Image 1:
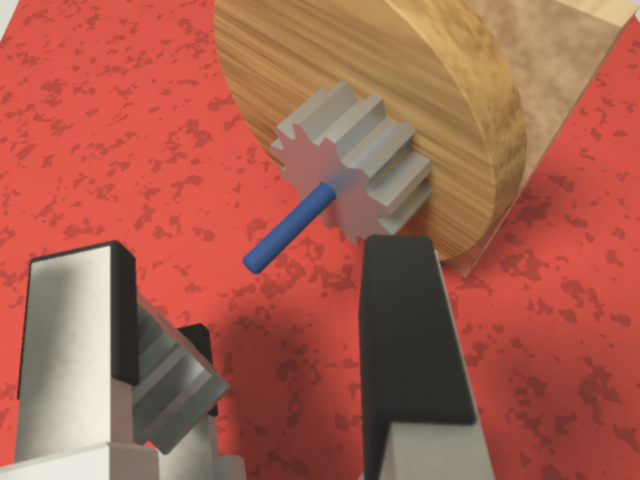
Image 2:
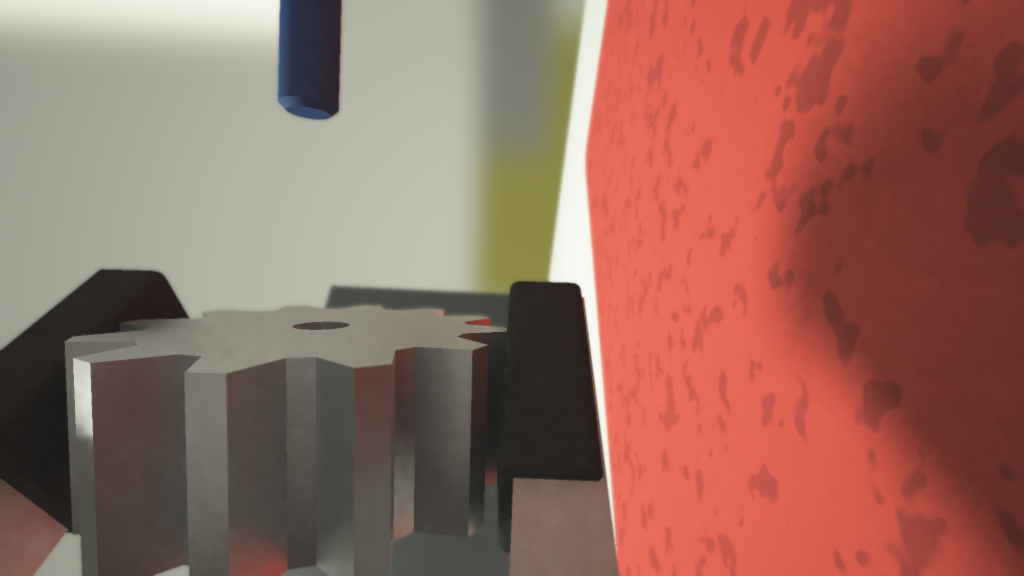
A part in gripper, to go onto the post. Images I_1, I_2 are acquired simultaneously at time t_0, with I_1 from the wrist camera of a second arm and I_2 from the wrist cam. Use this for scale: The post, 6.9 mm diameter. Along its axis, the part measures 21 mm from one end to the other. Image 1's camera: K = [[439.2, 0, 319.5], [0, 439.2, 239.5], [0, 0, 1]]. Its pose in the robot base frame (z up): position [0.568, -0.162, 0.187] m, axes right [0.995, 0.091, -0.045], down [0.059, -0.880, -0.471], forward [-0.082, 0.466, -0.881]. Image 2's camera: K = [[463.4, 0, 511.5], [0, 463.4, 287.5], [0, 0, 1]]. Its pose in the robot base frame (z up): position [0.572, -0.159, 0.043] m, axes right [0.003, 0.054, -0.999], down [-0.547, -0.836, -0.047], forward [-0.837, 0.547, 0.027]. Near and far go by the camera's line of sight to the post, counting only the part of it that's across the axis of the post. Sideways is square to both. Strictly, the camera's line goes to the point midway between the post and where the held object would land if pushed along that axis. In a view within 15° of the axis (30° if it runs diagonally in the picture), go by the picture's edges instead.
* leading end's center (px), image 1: x=166, y=323
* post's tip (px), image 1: x=248, y=268
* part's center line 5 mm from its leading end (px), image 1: x=152, y=337
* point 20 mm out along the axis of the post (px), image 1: x=197, y=318
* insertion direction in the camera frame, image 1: [0.66, -0.68, 0.33]
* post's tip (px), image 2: x=309, y=113
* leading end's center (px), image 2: x=321, y=325
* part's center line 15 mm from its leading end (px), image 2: x=321, y=432
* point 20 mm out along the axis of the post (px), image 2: x=305, y=277
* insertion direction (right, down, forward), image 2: [0.05, -1.00, -0.05]
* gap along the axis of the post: 26.7 mm
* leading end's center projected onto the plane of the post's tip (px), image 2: x=326, y=126
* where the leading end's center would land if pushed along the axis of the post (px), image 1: x=236, y=257

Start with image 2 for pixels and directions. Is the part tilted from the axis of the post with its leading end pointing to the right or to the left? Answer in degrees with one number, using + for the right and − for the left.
-1

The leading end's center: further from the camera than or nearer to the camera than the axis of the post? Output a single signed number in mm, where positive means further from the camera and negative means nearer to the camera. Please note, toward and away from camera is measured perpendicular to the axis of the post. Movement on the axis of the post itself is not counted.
5.0

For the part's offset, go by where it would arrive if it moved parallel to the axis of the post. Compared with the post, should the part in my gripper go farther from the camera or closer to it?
It should go closer to the camera.

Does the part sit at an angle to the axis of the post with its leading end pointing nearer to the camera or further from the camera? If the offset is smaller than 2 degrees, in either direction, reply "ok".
ok
